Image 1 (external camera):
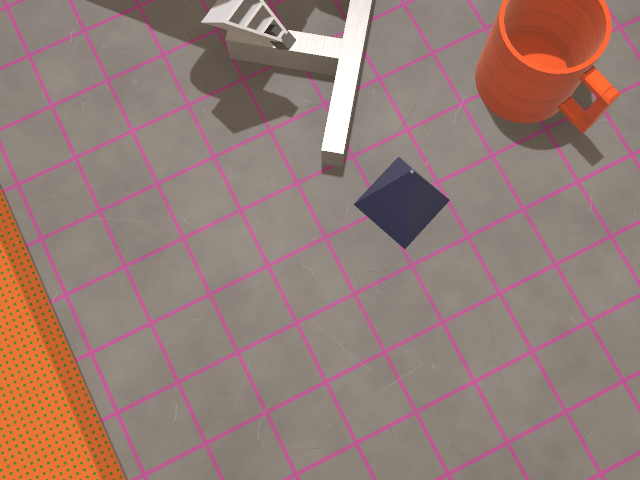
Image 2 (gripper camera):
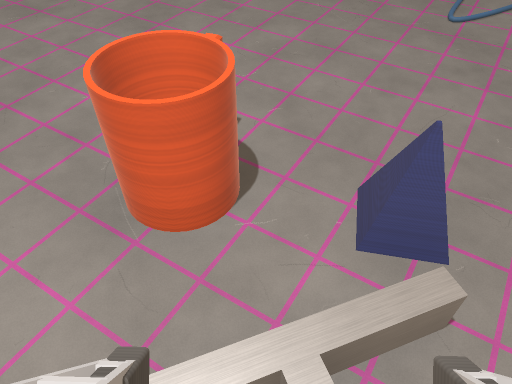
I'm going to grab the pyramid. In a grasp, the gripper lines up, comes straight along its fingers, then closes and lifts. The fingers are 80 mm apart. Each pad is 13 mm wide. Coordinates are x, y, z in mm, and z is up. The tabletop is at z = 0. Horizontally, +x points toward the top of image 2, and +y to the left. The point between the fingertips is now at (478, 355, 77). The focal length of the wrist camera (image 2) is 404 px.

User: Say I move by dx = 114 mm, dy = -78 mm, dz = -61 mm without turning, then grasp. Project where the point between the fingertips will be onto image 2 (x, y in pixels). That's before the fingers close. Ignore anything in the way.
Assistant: (403, 217)

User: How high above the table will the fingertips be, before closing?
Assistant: 16 mm

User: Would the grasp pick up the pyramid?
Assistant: Yes
